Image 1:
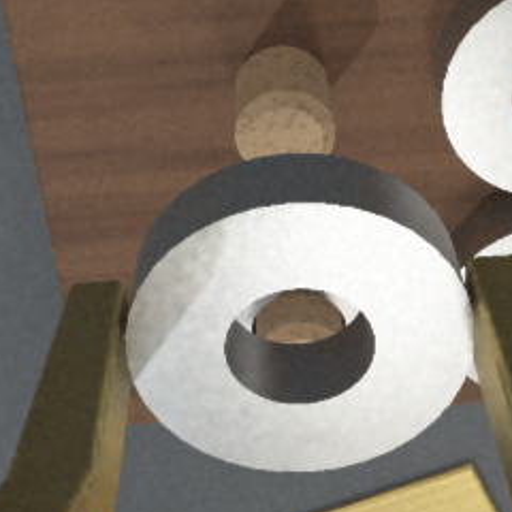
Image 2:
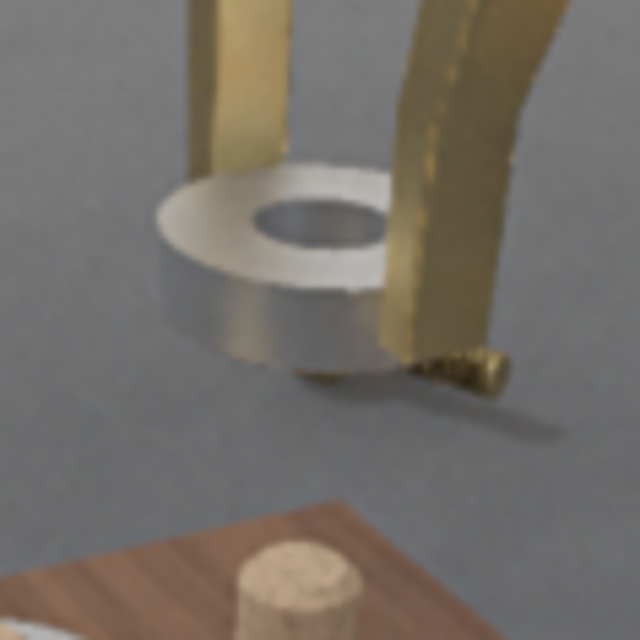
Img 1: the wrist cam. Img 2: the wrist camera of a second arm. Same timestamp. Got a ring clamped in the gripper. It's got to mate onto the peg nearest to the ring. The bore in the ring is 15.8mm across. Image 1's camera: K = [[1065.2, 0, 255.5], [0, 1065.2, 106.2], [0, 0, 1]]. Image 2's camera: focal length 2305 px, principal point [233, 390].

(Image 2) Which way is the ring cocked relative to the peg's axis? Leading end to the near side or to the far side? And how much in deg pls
0°
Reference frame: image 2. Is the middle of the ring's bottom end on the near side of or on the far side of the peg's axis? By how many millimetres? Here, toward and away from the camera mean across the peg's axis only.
far side, 0.2 mm
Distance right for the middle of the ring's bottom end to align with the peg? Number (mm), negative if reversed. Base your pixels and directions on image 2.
-0.3
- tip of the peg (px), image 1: [285, 141]
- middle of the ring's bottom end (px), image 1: [295, 289]
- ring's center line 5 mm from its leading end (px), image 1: [298, 319]
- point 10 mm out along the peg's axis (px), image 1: [288, 180]
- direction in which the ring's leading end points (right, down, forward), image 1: [-0.01, -0.48, 0.88]
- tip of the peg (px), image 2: [301, 565]
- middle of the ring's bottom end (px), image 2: [319, 304]
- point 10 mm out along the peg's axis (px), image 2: [305, 489]
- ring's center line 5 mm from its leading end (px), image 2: [322, 262]
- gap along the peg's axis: 33.0 mm
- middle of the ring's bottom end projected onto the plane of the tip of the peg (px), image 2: [303, 564]
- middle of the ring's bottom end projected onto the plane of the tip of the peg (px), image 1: [285, 138]
